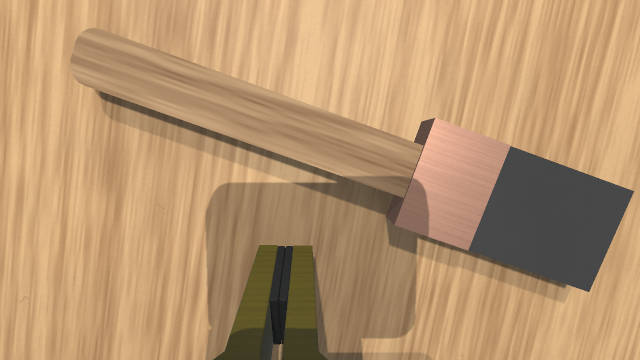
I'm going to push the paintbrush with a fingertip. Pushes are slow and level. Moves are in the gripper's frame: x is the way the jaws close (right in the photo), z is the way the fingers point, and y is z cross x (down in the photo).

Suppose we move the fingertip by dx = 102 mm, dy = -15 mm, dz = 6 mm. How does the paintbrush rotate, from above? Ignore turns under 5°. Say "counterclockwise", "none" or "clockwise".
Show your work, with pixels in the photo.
The push goes from (286, 267) to (574, 222).
In the photo, it goes mostly right.
The center of mass is at (391, 164).
The push's line passes below the center of mass.
Pushing right, below the center of mass, turns it counterclockwise.
Answer: counterclockwise
